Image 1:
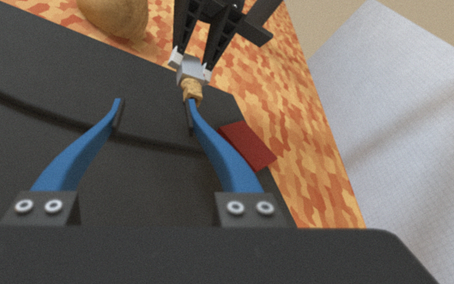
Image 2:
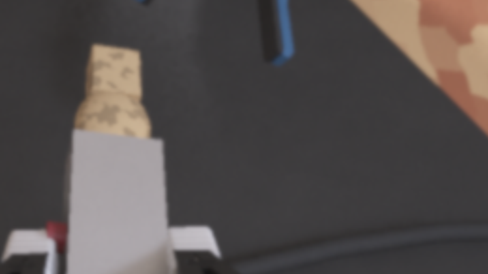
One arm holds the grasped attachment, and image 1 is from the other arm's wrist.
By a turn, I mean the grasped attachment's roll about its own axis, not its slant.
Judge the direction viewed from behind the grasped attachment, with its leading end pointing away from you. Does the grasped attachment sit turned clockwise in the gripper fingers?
yes
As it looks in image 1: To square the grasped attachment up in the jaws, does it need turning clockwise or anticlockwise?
clockwise
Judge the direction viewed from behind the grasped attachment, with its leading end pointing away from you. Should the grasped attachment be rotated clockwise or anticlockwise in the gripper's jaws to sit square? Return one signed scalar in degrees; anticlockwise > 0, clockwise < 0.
11
